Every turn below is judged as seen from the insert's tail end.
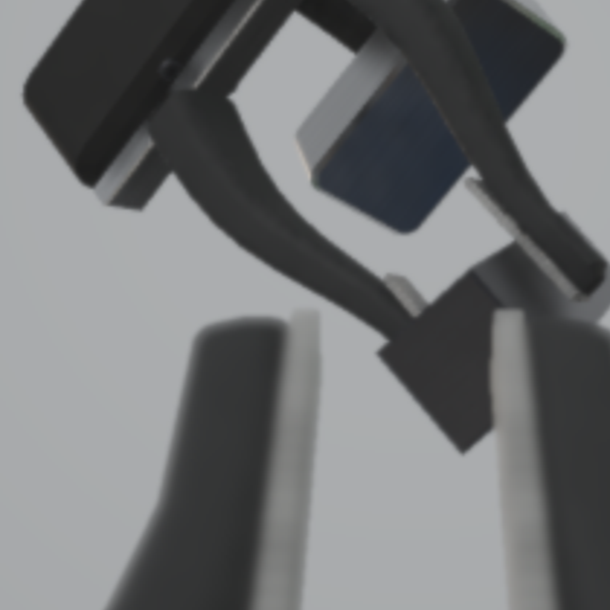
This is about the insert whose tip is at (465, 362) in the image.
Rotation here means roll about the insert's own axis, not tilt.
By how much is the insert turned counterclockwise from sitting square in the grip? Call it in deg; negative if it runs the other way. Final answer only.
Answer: 7
